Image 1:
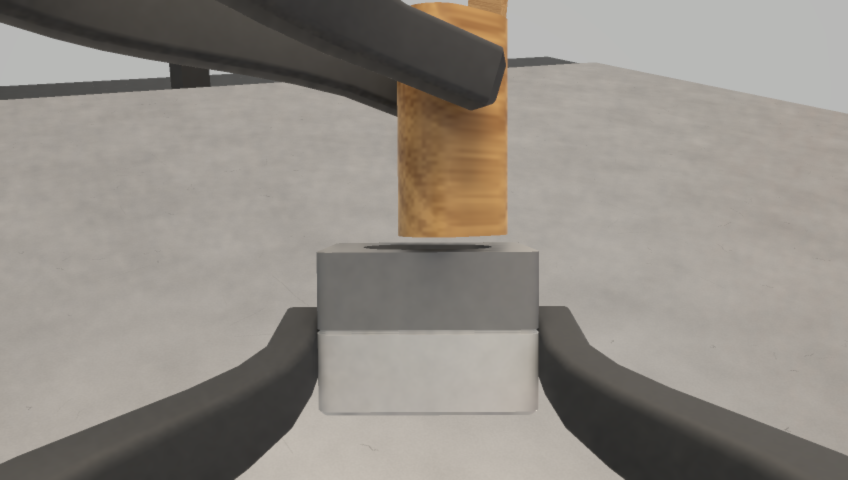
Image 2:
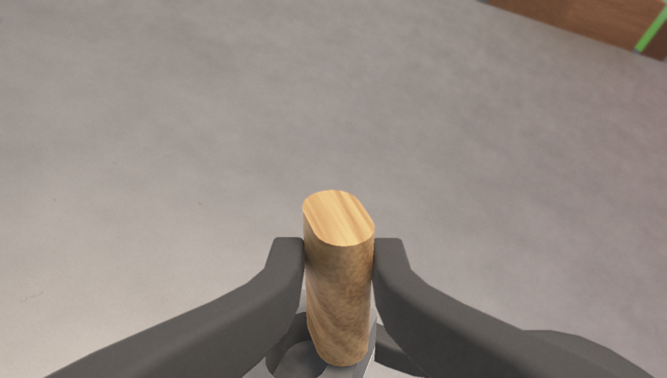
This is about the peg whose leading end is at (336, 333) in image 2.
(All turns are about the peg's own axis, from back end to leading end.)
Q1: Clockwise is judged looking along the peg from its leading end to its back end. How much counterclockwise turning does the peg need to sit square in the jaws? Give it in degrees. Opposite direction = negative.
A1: 20
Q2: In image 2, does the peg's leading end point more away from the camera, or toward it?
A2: Away
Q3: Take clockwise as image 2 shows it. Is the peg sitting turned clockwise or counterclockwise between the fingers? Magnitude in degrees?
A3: Counterclockwise, 20°
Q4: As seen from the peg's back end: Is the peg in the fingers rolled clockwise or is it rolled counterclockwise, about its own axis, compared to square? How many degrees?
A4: Counterclockwise, 20°
